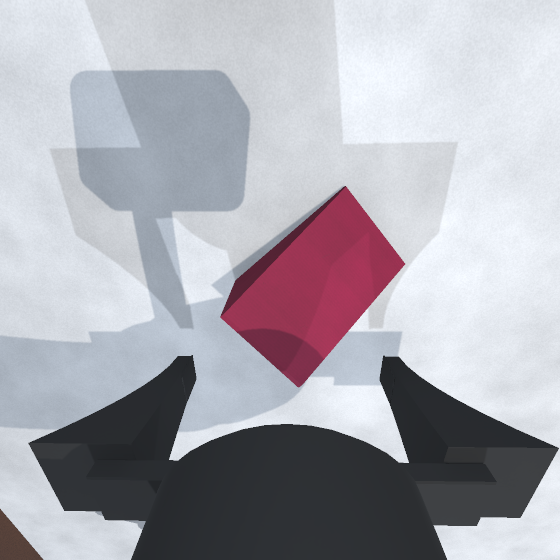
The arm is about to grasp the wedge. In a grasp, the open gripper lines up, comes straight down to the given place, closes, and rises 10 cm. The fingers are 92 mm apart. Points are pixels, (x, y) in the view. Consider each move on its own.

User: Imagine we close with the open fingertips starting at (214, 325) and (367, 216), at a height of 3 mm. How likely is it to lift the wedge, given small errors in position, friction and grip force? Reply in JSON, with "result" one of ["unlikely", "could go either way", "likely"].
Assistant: {"result": "could go either way"}

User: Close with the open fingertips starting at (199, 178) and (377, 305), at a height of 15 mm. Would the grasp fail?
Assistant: No.
